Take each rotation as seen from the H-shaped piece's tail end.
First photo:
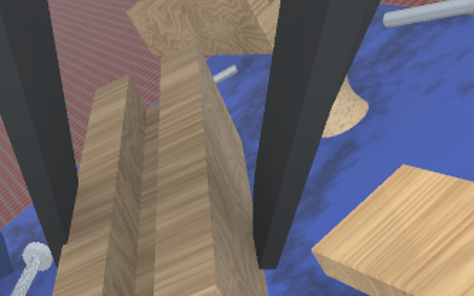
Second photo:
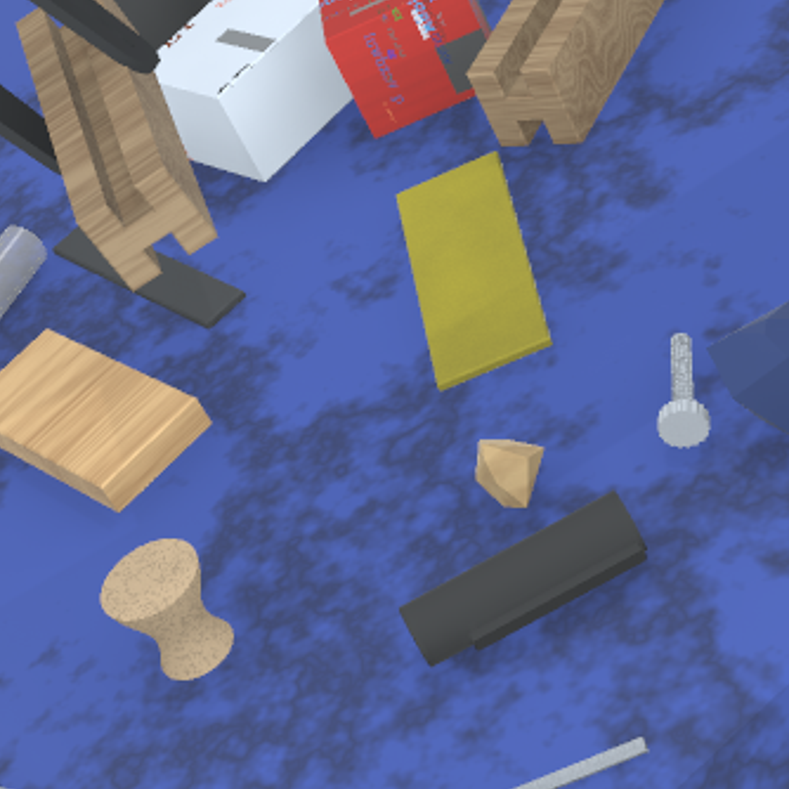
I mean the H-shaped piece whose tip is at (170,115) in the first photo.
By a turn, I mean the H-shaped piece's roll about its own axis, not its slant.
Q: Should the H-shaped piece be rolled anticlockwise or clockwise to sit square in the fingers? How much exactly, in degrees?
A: Clockwise, 26 degrees
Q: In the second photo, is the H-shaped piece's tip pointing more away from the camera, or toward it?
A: Toward
